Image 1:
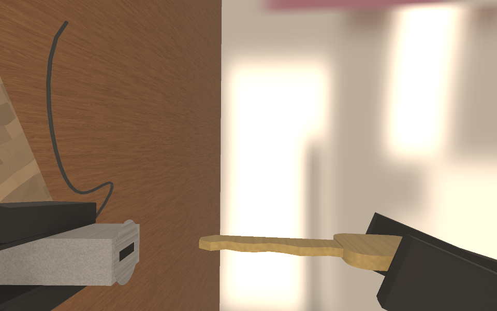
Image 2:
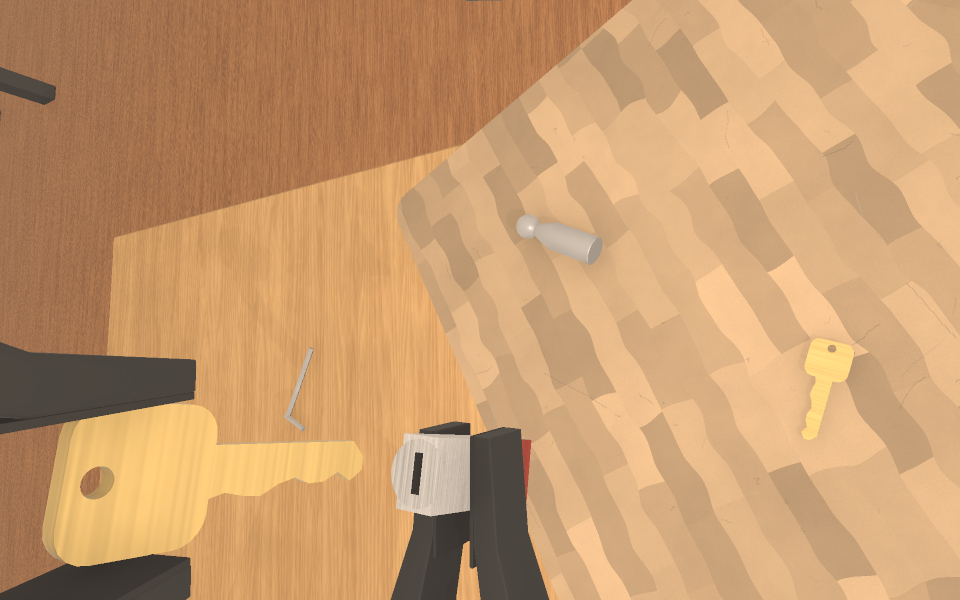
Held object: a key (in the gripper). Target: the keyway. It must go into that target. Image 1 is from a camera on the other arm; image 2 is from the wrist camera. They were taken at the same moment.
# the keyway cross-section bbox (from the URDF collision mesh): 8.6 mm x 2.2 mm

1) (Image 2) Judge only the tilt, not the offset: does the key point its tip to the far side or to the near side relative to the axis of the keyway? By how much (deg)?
1 degree to the far side

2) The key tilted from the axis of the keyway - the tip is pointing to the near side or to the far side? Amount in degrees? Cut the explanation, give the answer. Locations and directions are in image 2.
1 degree to the far side

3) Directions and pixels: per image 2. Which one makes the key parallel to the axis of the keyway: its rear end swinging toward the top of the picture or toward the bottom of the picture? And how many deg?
2 degrees up

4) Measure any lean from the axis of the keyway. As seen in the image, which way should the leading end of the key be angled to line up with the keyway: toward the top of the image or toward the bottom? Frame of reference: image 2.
bottom

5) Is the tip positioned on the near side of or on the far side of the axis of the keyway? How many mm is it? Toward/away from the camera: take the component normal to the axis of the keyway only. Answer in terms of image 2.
1.1 mm to the far side

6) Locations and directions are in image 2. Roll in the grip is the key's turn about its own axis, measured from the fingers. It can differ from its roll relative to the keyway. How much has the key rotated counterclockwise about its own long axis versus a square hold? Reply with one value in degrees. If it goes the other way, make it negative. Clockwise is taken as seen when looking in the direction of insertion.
0

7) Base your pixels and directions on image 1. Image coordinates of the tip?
(200, 242)

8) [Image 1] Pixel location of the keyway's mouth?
(127, 251)

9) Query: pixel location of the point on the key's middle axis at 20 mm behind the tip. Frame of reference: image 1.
(285, 246)

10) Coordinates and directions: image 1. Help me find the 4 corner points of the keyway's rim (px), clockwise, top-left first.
(119, 251), (134, 241), (134, 250), (119, 262)

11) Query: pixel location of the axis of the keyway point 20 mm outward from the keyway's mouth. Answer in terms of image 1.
(214, 251)

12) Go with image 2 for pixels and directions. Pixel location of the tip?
(358, 462)

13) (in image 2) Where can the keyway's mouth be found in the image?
(417, 473)

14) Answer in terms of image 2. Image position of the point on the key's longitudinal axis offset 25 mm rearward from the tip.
(248, 469)

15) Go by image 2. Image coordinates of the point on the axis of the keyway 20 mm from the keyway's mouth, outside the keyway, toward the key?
(348, 477)

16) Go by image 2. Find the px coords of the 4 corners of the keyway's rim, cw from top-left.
(415, 452), (423, 453), (418, 495), (410, 493)

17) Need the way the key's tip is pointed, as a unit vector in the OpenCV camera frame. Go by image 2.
[0.53, 0.17, 0.83]

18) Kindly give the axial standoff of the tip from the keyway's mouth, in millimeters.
16.3

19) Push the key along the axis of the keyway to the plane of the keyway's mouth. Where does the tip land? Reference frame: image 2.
(412, 460)

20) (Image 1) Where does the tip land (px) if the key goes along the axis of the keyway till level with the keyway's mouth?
(131, 242)

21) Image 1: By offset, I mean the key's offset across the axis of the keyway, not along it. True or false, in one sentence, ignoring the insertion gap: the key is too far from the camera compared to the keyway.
True, it is too far from the camera.

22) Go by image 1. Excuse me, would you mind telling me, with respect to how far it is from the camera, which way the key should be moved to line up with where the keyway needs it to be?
Nearer the camera
